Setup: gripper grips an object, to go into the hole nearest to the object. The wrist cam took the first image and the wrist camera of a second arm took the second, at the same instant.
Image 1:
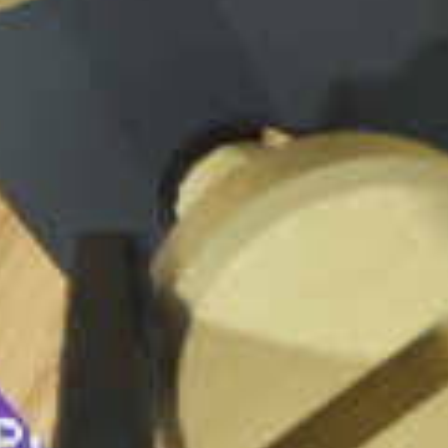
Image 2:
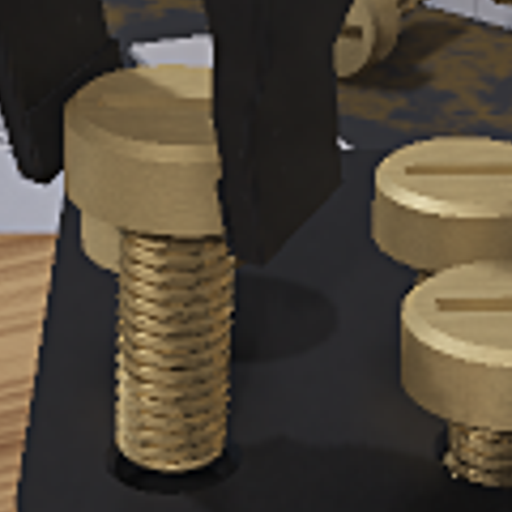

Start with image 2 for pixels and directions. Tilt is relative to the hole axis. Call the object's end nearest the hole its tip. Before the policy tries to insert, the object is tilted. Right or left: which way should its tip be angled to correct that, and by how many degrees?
Right, 2.9 degrees
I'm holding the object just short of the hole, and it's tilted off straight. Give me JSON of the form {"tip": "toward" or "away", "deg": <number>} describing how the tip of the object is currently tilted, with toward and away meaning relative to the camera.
{"tip": "away", "deg": 1.7}
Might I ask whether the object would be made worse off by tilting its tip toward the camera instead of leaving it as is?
No
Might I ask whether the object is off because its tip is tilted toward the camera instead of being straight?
No
